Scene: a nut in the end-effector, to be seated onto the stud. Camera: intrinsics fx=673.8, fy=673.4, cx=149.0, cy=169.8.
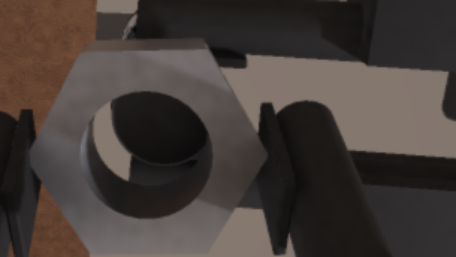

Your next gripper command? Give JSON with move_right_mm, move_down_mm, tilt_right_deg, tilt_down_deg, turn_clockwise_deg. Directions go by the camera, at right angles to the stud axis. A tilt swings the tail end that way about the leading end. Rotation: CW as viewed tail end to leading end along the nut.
{"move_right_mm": 3.2, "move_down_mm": -2.7, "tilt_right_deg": 2, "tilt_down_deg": 2, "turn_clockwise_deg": 0}
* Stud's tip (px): [165, 116]
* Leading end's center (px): [150, 131]
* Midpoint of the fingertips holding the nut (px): [147, 140]
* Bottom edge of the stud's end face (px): [164, 164]
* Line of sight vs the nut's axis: 13 deg
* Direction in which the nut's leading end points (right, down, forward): [0.04, -0.29, 0.96]
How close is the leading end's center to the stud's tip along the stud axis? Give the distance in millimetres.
Unclear when looking along the axis: about 0 to 7 mm. A look from the side would settle it.
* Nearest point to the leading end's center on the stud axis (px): [165, 118]
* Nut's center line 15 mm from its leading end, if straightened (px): [150, 152]
